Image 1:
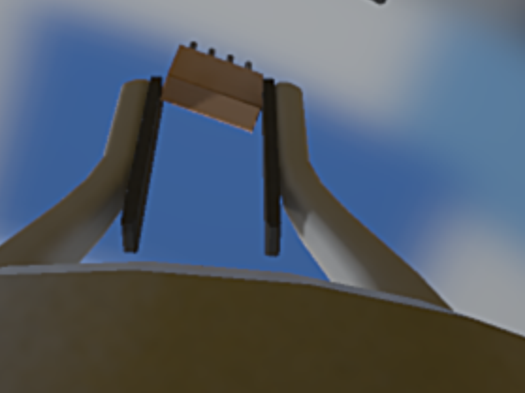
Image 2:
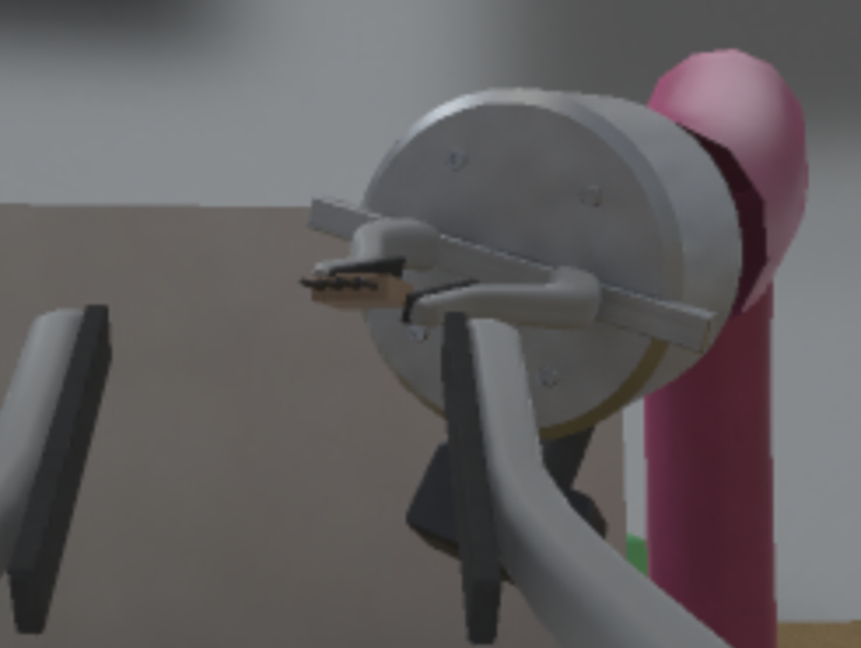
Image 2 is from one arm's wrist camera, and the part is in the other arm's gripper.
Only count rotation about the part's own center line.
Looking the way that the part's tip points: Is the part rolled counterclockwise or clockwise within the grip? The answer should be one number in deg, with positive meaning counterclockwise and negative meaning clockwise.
-19

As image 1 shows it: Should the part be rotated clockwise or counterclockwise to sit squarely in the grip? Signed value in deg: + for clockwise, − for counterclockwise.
-19

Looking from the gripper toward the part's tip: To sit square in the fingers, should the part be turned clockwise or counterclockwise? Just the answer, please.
counterclockwise

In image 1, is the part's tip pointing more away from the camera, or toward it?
away

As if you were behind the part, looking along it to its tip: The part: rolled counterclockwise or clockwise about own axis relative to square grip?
clockwise
